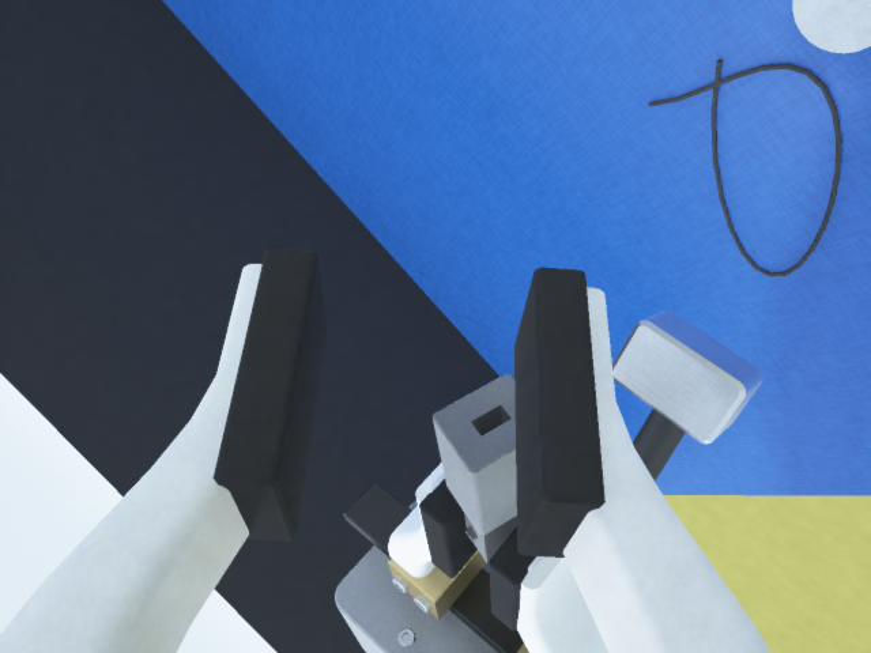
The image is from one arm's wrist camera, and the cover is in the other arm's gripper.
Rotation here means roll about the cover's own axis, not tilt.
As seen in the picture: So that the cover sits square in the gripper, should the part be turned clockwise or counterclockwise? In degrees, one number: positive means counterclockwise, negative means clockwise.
+18
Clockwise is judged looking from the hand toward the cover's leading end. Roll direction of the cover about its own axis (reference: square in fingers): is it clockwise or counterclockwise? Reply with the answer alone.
Counterclockwise
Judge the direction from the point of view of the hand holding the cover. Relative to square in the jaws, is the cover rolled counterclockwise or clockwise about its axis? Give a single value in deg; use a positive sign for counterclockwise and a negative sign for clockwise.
+18
